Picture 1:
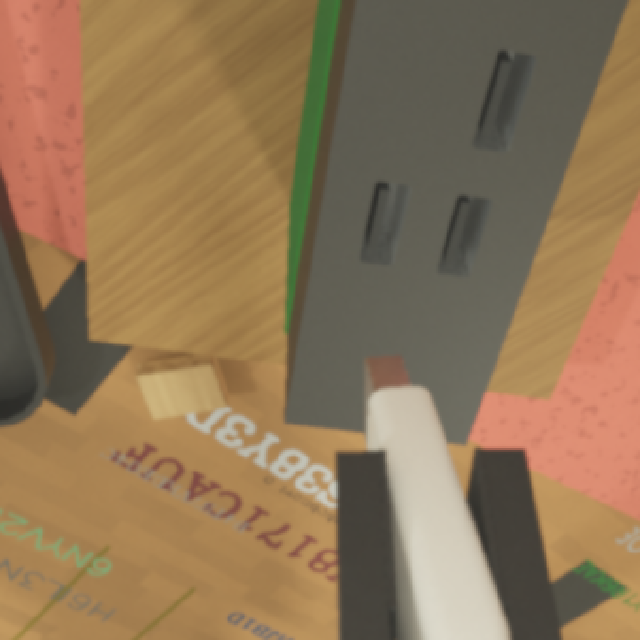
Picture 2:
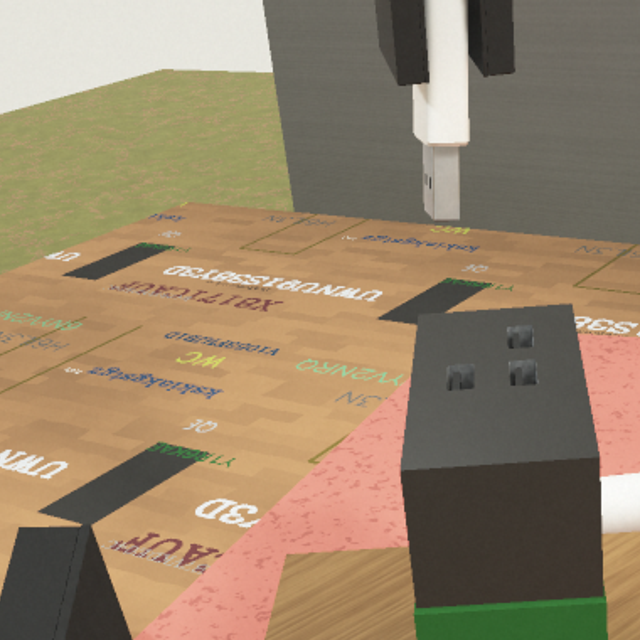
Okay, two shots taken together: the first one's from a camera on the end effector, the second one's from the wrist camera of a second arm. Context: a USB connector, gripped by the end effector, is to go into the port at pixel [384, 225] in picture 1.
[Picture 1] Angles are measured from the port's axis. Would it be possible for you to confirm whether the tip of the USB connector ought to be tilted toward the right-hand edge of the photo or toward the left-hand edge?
It ought to be tilted toward the right-hand edge.
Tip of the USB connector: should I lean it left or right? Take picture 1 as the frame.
Right.
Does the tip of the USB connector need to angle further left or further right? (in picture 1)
Further right
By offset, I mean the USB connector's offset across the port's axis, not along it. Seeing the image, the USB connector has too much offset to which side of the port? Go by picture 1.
The left
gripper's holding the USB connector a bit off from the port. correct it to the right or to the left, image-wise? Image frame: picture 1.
to the right
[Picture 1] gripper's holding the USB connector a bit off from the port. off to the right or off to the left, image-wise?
to the left
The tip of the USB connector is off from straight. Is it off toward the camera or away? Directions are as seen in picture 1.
away
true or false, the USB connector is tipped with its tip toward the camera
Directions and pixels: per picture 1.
false
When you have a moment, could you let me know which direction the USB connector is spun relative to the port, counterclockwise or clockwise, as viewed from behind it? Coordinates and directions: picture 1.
Counterclockwise
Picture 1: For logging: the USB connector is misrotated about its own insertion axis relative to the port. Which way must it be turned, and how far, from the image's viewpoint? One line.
clockwise 10.4 degrees
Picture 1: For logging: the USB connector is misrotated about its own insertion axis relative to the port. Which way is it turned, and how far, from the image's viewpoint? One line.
counterclockwise 10.4 degrees
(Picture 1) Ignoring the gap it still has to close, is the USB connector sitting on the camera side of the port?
No
